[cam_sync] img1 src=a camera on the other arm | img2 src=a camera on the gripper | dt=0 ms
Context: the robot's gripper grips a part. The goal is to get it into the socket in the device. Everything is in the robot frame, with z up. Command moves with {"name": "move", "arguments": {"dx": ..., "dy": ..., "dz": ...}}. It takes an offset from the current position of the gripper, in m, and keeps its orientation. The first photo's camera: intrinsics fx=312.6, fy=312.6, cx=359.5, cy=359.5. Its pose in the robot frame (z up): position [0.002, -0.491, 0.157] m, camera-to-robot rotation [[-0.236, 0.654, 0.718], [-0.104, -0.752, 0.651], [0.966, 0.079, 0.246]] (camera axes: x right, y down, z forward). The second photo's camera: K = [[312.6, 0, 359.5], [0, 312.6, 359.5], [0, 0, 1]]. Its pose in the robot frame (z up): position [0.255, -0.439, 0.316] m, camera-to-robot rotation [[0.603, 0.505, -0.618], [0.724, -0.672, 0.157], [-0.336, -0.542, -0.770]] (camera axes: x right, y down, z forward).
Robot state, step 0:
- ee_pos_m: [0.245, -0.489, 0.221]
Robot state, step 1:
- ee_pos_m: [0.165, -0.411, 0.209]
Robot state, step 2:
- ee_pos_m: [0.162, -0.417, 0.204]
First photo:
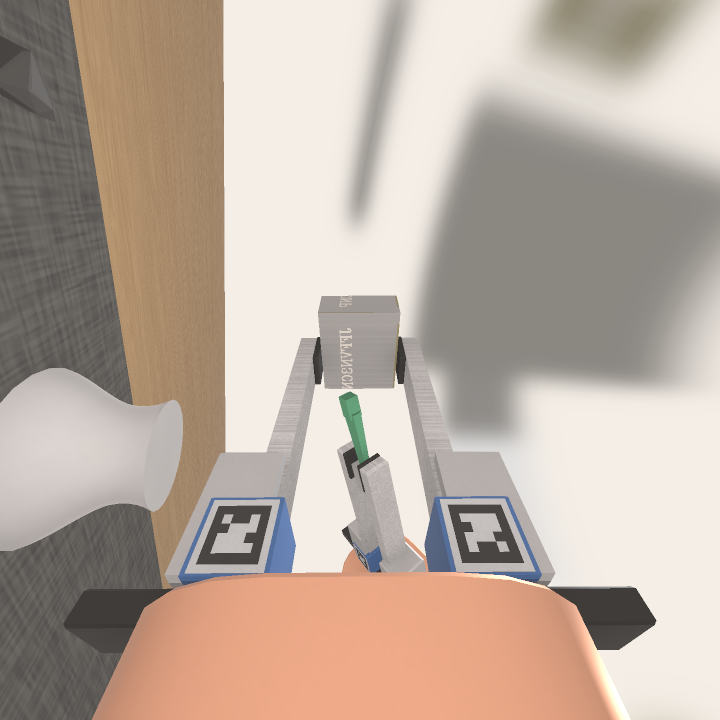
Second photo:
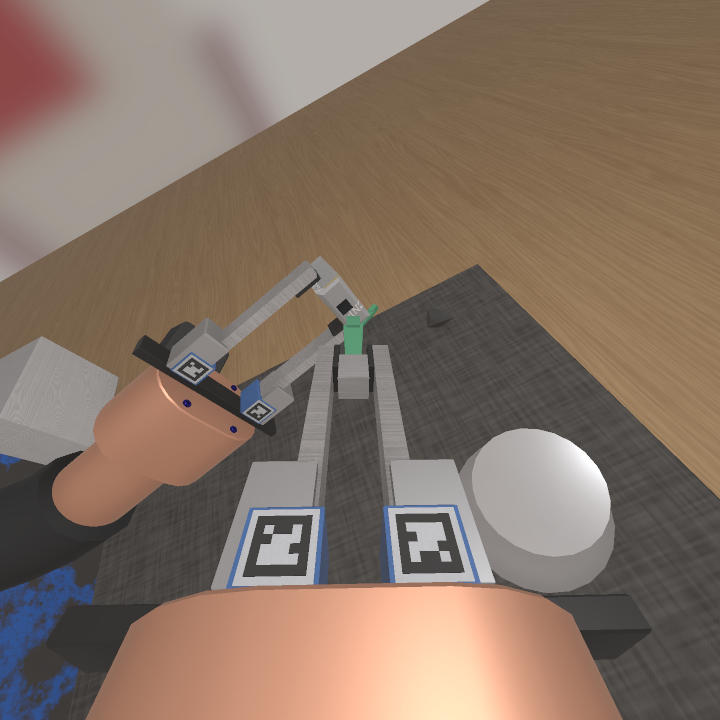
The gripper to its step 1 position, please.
{"name": "move", "arguments": {"dx": 0.003, "dy": 0.006, "dz": 0.005}}
